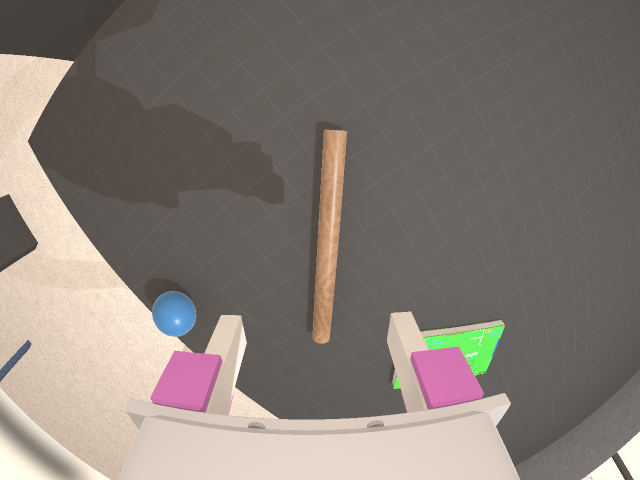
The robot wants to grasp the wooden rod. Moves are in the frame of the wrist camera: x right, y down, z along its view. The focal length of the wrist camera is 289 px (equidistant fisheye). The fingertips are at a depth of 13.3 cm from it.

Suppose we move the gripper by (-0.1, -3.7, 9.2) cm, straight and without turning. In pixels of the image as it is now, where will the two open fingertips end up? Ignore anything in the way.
(271, 247) and (360, 246)

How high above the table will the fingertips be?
2.4 cm

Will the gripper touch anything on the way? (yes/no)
no

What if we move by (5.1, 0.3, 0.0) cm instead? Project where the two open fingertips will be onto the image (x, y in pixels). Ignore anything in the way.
(348, 337) and (478, 325)

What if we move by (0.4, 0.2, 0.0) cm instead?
(251, 333) and (395, 330)
